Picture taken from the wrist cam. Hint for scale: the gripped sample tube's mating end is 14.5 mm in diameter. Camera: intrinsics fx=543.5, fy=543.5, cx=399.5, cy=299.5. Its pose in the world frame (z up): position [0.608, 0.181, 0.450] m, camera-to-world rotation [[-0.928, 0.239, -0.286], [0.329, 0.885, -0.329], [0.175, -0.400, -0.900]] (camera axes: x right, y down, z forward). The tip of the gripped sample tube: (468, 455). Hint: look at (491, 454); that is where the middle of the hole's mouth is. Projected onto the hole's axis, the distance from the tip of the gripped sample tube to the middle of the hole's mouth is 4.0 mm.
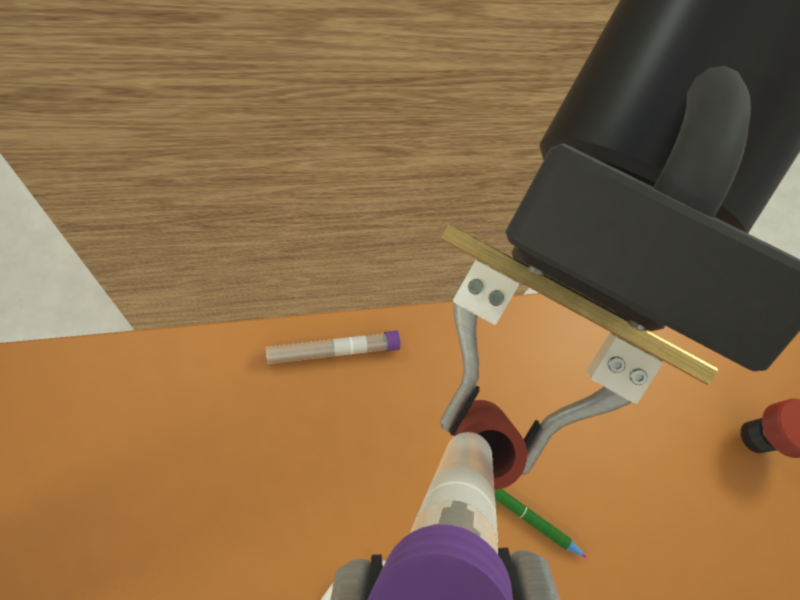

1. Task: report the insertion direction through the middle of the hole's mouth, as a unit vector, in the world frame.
[-0.35, -0.24, -0.91]
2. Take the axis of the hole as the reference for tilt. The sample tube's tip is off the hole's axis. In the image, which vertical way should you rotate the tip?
Up
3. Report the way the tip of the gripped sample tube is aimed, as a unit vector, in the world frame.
[-0.40, -0.18, -0.90]
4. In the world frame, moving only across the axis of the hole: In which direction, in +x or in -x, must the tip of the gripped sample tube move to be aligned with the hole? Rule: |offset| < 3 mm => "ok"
-x
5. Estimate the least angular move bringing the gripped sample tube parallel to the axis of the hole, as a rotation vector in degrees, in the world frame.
[-3, -3, 2]
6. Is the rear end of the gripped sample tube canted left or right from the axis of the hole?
left
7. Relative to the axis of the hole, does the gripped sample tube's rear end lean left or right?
left
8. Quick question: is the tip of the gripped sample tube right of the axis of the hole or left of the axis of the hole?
left
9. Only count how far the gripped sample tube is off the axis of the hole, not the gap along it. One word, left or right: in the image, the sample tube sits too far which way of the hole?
left
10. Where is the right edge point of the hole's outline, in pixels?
(515, 454)
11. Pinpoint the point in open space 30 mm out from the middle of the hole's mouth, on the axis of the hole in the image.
(500, 477)
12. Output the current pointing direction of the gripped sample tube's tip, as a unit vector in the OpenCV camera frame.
[0.15, 0.10, 0.98]
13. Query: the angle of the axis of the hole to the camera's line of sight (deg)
12
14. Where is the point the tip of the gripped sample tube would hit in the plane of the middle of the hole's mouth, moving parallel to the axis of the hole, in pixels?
(468, 452)
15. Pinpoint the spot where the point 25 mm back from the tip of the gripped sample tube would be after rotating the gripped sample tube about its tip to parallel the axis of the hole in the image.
(472, 475)
